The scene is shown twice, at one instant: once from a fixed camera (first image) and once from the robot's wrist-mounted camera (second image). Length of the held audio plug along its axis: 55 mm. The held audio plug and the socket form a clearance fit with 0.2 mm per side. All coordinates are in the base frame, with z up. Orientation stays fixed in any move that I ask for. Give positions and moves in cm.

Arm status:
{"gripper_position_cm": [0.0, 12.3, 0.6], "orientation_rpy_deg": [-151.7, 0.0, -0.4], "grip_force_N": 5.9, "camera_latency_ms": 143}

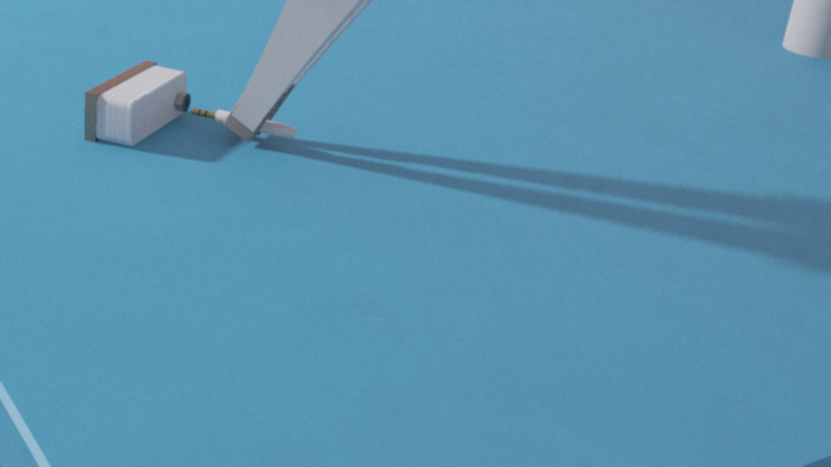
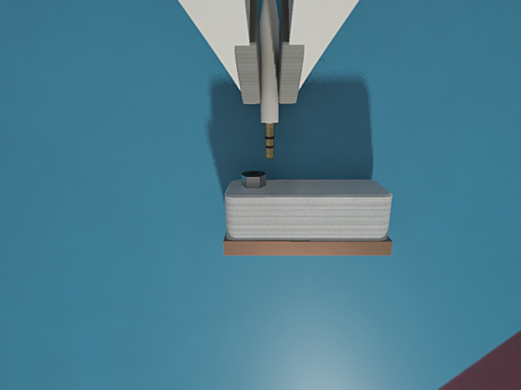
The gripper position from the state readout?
[0.0, 12.3, 0.6]
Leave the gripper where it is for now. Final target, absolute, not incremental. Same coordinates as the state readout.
[0.0, 12.3, 0.6]
